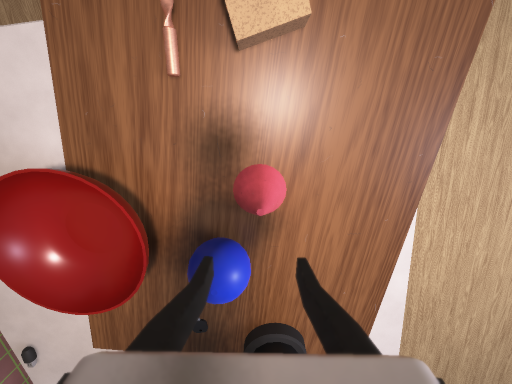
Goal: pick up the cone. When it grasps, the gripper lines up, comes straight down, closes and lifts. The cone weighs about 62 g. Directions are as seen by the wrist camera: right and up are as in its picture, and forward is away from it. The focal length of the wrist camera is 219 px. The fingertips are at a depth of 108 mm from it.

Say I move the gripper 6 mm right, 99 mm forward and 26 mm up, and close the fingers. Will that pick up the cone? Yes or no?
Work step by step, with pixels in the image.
Open fingertips: (239, 203) and (283, 204)
Their height above the table: 45 mm
Way in: clear.
The fingers overlap it by 18 mm from their tips.
Width at the pads: 21 mm
Once gripped, the pads press on it about 25° from head-on.
Weight: about 62 g
Center of mass: (259, 195), 1 mm horizontally from the middle of where it's gripped
The pads can hold that.
Answer: Yes

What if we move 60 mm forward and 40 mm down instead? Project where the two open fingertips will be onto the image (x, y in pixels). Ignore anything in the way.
(228, 292) and (281, 293)

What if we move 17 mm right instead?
(247, 266) and (330, 267)

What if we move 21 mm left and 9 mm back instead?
(164, 272) and (254, 274)

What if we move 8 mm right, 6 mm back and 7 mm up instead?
(228, 256) and (315, 257)

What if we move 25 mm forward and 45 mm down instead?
(221, 326) and (288, 327)

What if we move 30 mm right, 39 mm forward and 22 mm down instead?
(268, 279) and (329, 280)

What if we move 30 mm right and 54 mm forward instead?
(268, 241) and (323, 242)

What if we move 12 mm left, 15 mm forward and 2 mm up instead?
(197, 253) and (269, 254)
